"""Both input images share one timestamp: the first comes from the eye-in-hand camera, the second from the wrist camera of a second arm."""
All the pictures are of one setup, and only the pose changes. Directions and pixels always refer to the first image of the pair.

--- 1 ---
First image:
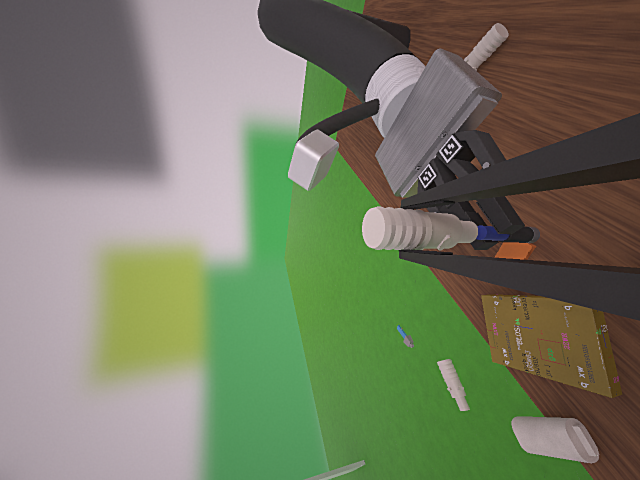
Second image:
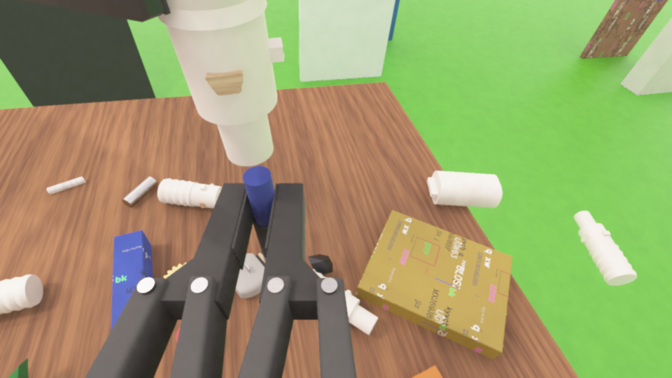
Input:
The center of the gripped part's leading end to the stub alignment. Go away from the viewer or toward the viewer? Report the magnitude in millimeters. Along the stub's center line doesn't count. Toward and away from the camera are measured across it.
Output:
0.0 mm
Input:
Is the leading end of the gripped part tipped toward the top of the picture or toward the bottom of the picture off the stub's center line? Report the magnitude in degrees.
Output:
0.0°
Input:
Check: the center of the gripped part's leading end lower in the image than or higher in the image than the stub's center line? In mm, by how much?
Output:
0.0 mm
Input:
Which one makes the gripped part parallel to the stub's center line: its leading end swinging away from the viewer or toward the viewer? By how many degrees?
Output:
0.0°
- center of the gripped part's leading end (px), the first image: [467, 232]
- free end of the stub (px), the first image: [479, 232]
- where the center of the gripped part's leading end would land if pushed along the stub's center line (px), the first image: [479, 232]

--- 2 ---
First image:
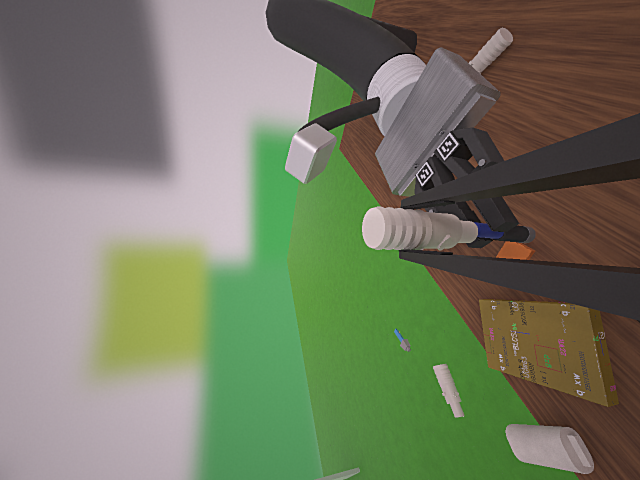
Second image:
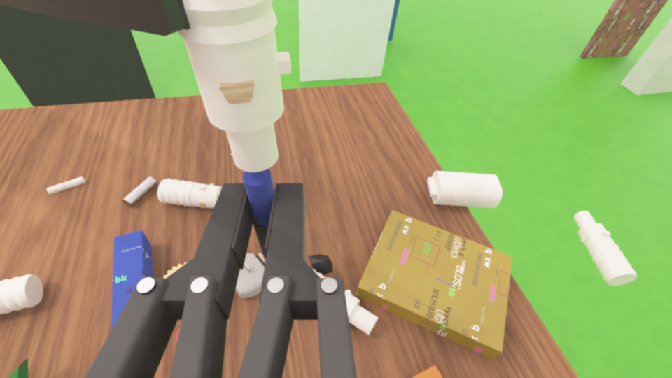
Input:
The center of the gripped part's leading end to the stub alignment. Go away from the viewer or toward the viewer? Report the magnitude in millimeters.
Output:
away, 1.2 mm
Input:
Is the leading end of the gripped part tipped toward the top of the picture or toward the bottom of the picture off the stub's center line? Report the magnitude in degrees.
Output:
up, 2.2°
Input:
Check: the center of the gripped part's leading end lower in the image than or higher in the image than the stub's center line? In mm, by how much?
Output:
lower, 2.2 mm
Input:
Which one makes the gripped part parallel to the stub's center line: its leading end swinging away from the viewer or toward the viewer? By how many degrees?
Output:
toward, 1.1°
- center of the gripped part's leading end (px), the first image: [467, 232]
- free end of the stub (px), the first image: [473, 229]
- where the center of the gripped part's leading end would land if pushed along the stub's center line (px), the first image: [474, 232]

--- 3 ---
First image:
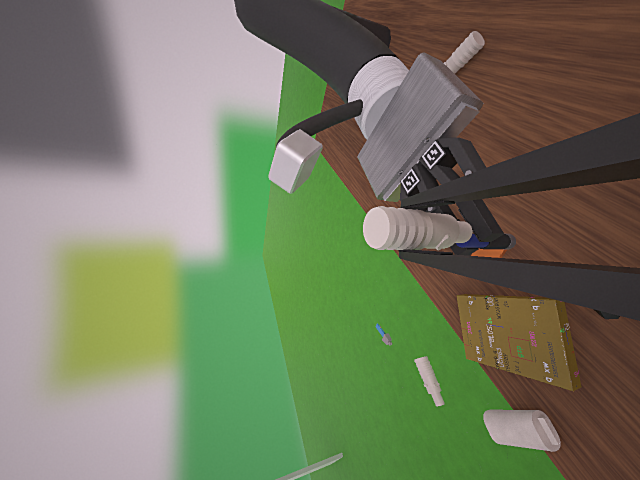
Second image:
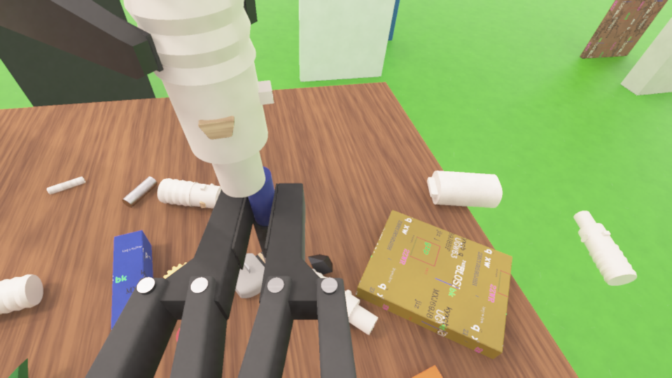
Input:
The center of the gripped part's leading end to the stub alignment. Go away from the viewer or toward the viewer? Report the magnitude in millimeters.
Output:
away, 0.4 mm
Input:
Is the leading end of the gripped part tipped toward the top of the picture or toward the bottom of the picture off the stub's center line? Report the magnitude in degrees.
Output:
0.0°
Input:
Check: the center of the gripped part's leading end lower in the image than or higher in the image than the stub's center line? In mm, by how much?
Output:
higher, 5.5 mm
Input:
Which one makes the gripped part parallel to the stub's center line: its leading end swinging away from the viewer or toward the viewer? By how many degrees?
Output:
0.0°
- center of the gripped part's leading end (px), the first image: [461, 232]
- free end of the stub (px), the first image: [462, 240]
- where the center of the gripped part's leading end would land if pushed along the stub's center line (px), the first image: [463, 232]

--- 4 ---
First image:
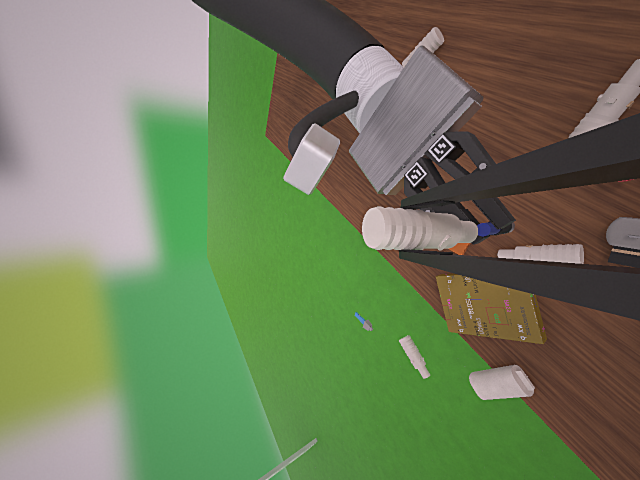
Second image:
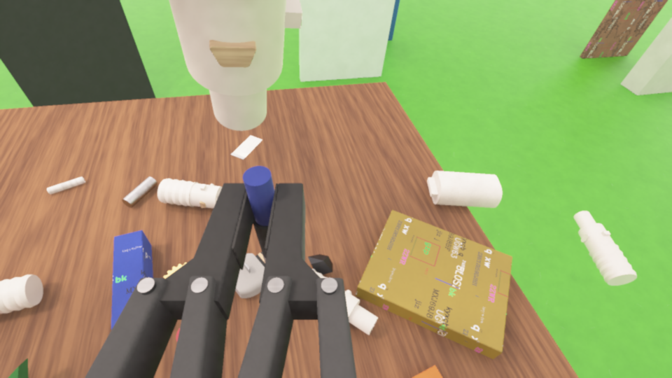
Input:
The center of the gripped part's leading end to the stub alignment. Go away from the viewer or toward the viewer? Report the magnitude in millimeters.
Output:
toward, 0.1 mm
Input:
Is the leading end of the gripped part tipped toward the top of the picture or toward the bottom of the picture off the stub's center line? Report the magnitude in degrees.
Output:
down, 8.2°
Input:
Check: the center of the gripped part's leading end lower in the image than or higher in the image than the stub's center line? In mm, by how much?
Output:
lower, 0.1 mm
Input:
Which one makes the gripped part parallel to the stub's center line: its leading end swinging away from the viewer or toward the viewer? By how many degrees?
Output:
away, 16.8°
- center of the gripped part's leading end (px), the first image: [467, 232]
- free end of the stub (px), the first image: [482, 229]
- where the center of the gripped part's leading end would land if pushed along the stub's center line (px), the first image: [482, 229]

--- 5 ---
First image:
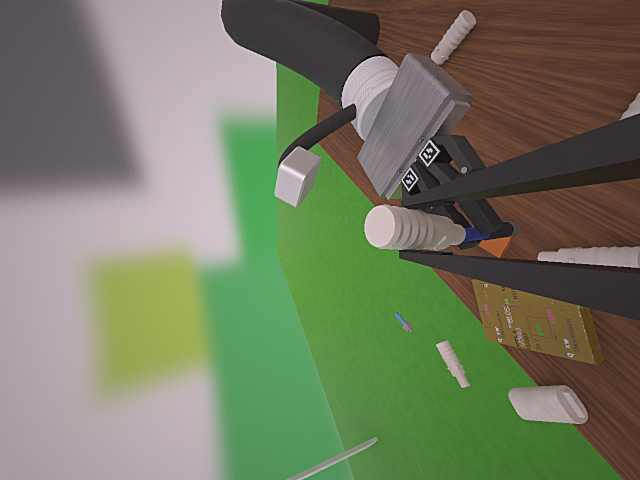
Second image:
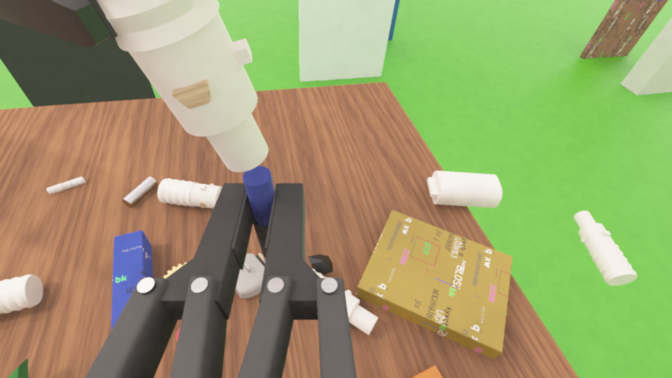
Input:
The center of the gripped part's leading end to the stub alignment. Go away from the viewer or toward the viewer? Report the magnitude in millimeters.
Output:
away, 0.9 mm
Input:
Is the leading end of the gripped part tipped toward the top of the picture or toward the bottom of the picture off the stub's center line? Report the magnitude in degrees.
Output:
down, 7.6°
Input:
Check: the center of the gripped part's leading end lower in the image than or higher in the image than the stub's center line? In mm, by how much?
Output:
higher, 1.1 mm
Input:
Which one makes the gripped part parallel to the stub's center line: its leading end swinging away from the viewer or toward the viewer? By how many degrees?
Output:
toward, 9.3°
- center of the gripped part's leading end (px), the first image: [455, 234]
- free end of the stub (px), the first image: [463, 235]
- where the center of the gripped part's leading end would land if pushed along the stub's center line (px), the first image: [464, 233]
